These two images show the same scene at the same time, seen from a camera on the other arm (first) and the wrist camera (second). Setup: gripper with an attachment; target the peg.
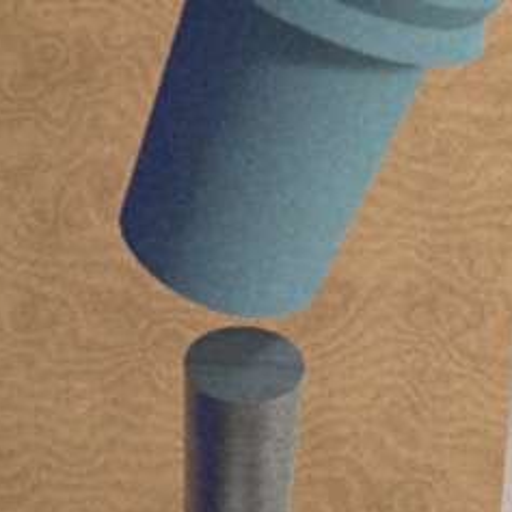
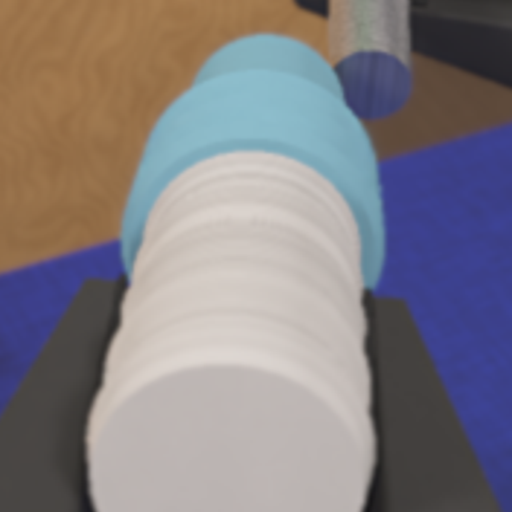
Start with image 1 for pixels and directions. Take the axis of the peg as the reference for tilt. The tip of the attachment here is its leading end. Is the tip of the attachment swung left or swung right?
It's swung left.

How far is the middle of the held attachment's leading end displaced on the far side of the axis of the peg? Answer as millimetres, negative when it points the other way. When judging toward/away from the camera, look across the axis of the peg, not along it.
+11

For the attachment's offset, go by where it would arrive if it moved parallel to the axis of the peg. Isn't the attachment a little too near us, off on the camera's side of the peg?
No

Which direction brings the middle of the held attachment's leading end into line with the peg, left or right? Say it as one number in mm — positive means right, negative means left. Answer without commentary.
+2

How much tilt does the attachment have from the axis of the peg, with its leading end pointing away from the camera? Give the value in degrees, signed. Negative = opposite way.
0
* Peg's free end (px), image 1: [244, 362]
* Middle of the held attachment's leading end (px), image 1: [220, 249]
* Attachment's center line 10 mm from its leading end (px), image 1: [262, 144]
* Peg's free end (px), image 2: [369, 85]
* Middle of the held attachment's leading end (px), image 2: [266, 110]
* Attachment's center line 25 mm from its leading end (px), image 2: [258, 189]
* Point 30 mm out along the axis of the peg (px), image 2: [371, 259]
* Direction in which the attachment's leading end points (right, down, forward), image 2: [0.06, -0.42, 0.91]
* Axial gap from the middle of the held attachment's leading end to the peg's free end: 3 mm
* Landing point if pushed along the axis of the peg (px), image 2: [267, 96]
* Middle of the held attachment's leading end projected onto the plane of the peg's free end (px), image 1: [219, 276]
